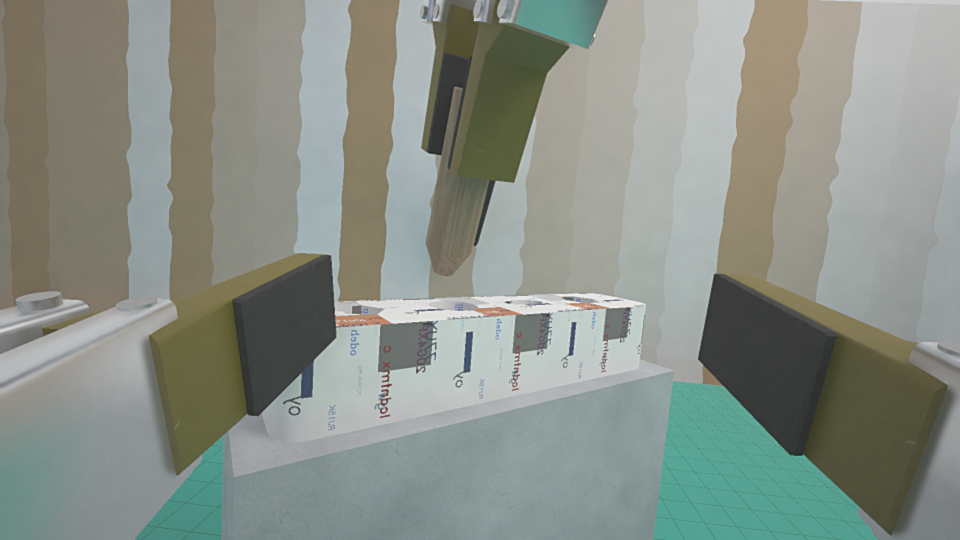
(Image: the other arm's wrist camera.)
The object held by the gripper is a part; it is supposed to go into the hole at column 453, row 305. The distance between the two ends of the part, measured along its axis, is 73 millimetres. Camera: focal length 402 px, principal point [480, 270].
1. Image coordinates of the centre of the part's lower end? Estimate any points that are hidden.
[443, 271]
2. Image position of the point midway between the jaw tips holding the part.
[464, 164]
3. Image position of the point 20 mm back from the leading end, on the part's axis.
[452, 229]
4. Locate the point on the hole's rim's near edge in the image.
[453, 310]
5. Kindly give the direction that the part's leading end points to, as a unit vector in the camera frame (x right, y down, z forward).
[-0.23, 0.88, 0.42]
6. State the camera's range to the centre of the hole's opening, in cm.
16.6 cm
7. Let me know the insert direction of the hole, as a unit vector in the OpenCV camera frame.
[-0.08, 0.99, 0.09]
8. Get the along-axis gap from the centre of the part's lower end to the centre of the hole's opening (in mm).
12.6
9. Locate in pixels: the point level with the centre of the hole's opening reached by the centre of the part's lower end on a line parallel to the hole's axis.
[441, 299]
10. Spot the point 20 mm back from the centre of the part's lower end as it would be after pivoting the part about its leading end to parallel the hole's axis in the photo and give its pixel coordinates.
[446, 225]
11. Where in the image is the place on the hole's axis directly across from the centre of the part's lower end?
[455, 275]
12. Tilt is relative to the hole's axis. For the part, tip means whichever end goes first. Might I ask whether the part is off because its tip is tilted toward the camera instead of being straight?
No
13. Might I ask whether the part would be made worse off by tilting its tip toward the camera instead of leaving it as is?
No
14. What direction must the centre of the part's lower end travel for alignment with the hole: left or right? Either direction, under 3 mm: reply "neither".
Right
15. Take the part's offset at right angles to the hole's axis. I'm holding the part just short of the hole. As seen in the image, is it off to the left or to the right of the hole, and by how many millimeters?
To the left, 5.1 mm
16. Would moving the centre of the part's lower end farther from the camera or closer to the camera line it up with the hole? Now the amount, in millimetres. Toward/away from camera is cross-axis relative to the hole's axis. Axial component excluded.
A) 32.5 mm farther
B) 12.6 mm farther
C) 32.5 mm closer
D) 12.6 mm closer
D
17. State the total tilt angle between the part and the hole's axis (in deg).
22
